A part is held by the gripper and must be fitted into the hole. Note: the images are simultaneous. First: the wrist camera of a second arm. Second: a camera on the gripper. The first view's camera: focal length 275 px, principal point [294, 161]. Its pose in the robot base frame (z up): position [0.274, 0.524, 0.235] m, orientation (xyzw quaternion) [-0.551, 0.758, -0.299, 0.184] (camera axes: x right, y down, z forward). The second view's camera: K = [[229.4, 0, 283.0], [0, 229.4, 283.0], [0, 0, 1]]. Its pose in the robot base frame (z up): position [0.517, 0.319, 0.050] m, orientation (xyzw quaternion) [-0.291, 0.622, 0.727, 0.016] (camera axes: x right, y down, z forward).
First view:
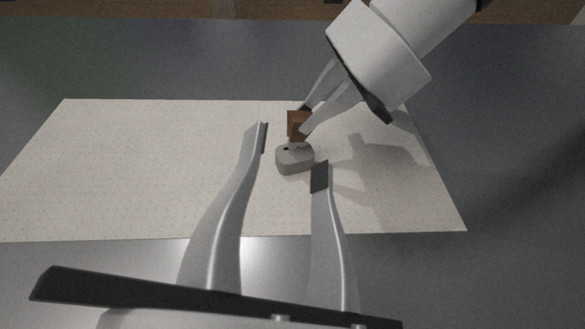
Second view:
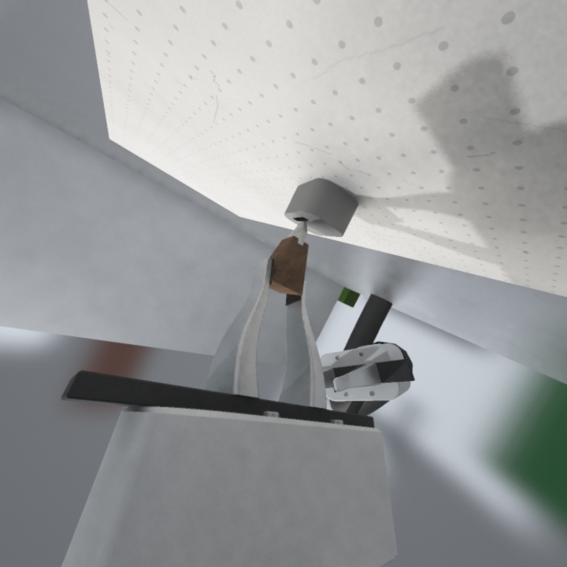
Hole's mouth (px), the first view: [291, 147]
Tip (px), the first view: [291, 148]
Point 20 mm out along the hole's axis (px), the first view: [291, 134]
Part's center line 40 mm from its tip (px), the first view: [302, 118]
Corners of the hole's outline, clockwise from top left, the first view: [282, 147], [298, 144], [299, 147], [283, 150]
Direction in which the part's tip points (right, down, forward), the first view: [-0.27, 0.71, 0.65]
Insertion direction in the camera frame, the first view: [-0.05, 0.65, 0.75]
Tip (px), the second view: [302, 222]
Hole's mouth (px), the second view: [300, 219]
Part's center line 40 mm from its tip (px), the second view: [278, 283]
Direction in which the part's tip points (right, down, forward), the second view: [0.37, -0.91, 0.18]
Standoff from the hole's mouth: 1.0 mm
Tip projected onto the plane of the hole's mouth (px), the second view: [303, 221]
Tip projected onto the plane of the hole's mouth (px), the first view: [291, 149]

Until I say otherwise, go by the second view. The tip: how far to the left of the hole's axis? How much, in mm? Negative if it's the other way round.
-2.2

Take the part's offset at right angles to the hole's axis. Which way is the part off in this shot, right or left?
It's off to the right.

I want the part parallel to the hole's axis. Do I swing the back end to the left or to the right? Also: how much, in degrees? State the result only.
Left, 4 degrees

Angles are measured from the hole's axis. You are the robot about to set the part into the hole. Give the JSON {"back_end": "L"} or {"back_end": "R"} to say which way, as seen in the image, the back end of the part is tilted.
{"back_end": "R"}

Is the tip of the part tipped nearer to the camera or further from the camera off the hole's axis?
Further

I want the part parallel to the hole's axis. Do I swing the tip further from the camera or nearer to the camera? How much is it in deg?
Nearer, 14 degrees

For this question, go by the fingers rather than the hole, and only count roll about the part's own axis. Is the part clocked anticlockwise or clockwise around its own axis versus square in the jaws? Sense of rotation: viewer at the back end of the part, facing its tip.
Anticlockwise

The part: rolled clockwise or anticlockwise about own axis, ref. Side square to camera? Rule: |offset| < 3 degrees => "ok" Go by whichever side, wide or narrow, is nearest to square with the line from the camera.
Clockwise

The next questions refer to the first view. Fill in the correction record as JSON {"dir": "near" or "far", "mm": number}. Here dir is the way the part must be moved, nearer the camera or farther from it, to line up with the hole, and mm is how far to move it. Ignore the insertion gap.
{"dir": "far", "mm": 2.5}

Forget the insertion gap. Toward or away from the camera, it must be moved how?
Away from the camera
